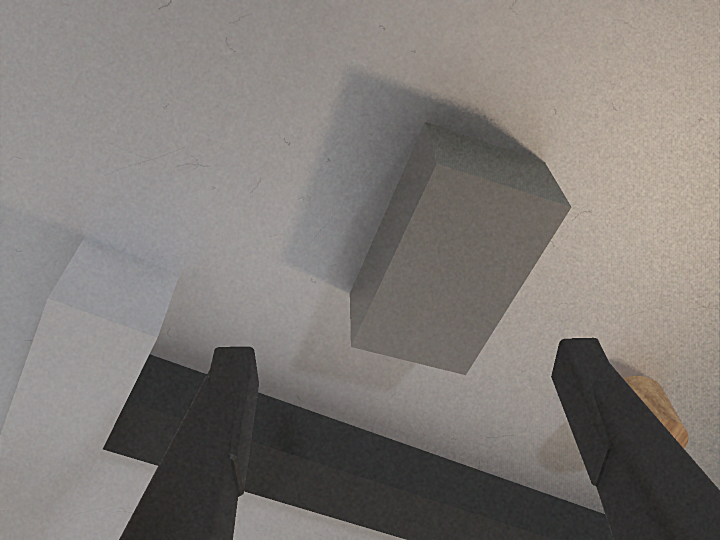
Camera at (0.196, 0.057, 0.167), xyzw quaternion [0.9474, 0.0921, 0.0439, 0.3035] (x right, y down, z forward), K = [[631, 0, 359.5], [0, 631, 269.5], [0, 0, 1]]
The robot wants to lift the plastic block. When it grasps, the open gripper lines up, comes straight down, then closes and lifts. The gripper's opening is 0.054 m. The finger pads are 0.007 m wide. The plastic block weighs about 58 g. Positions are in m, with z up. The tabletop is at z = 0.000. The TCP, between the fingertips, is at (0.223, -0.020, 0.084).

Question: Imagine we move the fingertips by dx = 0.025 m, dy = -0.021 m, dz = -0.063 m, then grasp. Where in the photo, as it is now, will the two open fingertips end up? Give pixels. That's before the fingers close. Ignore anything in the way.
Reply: (360, 274) and (548, 270)

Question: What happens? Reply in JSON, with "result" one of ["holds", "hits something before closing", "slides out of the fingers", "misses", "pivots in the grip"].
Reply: {"result": "holds"}
